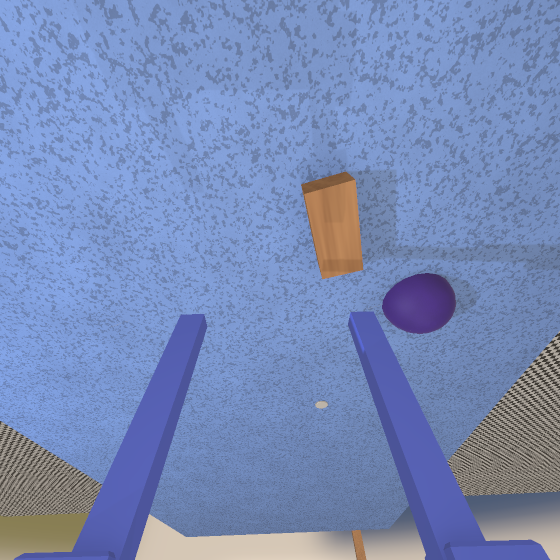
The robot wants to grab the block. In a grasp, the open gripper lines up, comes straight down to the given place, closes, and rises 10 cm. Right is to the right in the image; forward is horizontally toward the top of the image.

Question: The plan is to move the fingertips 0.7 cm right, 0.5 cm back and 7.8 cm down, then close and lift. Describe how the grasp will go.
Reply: A finger hits the block on the way in.
